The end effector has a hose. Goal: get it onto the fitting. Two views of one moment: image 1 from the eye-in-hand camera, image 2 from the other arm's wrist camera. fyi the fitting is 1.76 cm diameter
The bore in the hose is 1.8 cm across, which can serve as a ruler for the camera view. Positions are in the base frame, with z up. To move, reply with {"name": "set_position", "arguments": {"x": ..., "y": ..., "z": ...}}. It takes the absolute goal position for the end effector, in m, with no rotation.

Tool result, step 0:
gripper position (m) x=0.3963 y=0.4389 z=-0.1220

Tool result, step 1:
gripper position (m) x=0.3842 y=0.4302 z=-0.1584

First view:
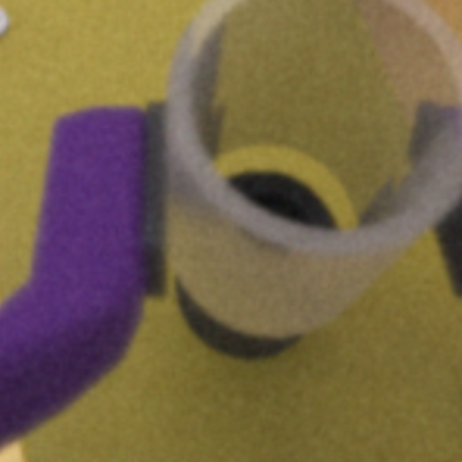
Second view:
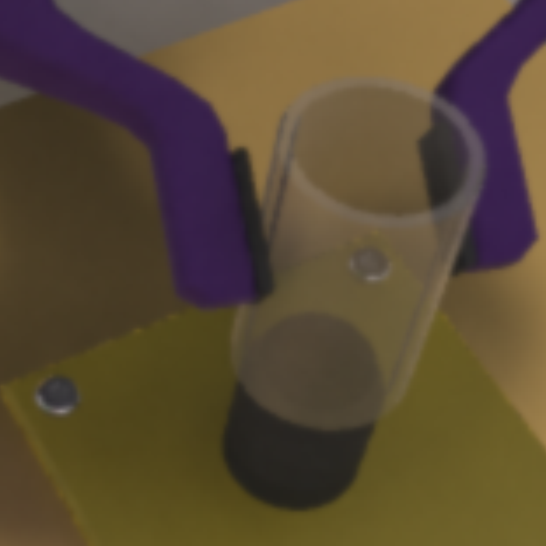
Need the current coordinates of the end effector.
x=0.3842 y=0.4302 z=-0.1584

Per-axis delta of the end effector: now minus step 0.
x=-0.0121 y=-0.0087 z=-0.0364

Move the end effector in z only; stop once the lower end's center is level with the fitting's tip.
{"name": "set_position", "arguments": {"x": 0.3842, "y": 0.4302, "z": -0.1592}}
